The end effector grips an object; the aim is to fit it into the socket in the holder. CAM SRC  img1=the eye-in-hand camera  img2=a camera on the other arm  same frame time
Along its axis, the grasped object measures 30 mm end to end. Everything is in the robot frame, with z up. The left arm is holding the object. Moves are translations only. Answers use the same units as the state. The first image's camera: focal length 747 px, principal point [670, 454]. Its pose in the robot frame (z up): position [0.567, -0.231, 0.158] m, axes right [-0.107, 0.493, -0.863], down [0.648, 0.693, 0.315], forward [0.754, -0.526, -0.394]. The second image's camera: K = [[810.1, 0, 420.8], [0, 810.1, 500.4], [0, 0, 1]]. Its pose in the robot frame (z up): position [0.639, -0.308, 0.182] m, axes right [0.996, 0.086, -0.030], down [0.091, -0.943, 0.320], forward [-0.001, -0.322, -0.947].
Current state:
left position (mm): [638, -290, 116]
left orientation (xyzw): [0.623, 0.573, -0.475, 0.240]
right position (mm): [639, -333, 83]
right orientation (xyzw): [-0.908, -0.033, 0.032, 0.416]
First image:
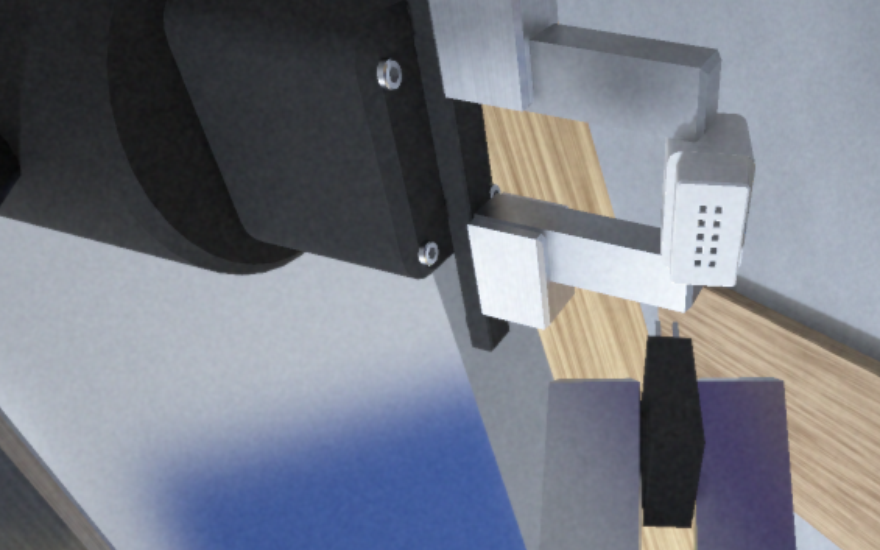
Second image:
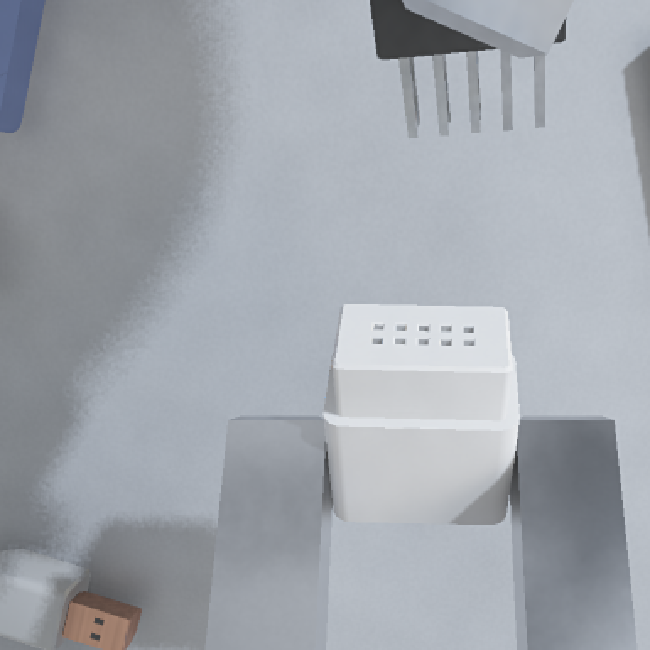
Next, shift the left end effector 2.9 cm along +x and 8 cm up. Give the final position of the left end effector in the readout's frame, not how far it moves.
[667, -290, 196]

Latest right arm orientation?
[-0.908, -0.033, 0.032, 0.416]

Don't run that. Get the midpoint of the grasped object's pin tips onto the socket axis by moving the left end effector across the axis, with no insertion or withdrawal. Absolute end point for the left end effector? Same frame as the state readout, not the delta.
[633, -287, 110]
